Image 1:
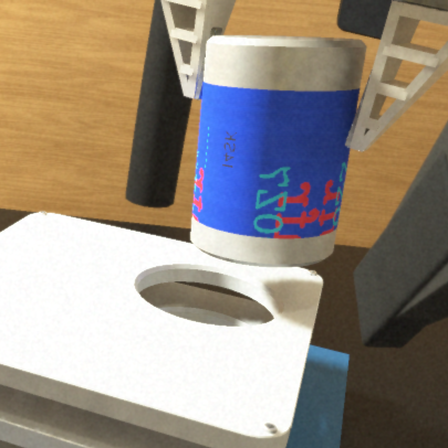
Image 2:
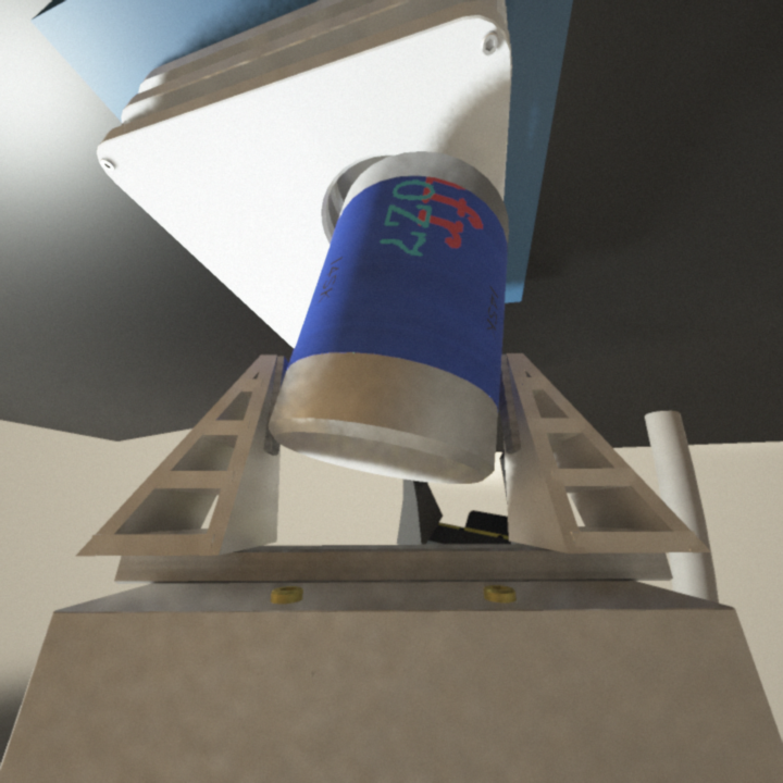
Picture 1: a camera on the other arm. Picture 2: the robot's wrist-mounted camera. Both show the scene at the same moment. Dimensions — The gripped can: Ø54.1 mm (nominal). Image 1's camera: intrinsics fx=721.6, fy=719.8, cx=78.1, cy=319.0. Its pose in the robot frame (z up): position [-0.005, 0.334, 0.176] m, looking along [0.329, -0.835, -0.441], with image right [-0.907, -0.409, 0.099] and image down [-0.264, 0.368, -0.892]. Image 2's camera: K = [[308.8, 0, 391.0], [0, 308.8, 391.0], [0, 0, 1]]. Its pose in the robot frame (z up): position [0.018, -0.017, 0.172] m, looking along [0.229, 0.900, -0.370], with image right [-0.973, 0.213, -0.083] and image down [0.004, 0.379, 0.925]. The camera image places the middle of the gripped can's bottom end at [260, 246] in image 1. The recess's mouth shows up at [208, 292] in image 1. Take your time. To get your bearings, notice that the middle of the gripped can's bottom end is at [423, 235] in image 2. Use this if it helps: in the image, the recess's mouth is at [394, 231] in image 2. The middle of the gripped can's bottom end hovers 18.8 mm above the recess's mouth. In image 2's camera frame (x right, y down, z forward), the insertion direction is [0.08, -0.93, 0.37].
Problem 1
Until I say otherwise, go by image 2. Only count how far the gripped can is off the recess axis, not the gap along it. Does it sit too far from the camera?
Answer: No.
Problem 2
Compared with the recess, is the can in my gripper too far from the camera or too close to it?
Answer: It's too close to the camera.
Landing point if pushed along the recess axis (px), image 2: [425, 197]
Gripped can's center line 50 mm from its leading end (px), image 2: [396, 367]
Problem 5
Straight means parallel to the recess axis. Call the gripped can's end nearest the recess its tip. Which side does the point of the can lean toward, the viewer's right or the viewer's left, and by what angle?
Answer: The viewer's right, 5.7°
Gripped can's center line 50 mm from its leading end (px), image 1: [276, 115]
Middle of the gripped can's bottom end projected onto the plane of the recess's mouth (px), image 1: [250, 290]
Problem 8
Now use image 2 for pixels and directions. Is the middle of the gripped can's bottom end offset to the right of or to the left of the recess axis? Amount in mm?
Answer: Right, 10.6 mm
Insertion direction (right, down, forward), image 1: [-0.10, 0.89, 0.44]
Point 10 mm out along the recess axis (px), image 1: [212, 269]
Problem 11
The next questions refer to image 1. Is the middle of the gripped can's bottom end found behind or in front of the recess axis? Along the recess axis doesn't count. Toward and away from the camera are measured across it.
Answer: Behind
